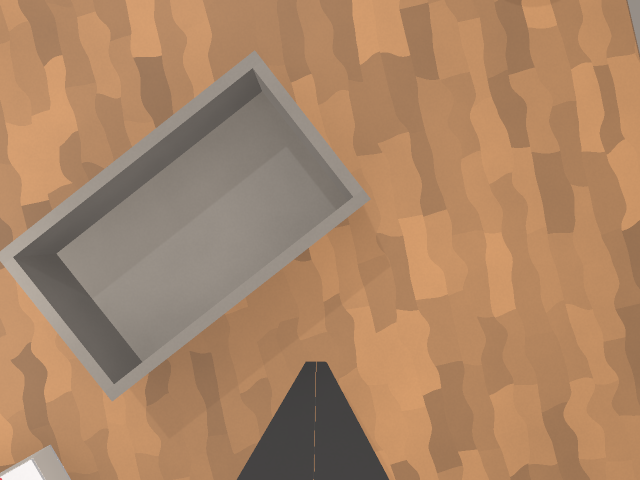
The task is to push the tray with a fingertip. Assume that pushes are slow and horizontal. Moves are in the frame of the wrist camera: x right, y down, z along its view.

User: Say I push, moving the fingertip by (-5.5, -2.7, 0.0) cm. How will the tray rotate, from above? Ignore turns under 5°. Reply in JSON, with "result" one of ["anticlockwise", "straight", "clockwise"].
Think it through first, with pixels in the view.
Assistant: The push goes from (315, 379) to (156, 302).
In the view, it goes mostly left.
The center of mass is at (197, 227).
The push's line passes below the center of mass.
Pushing left, below the center of mass, turns it clockwise.
Answer: {"result": "clockwise"}
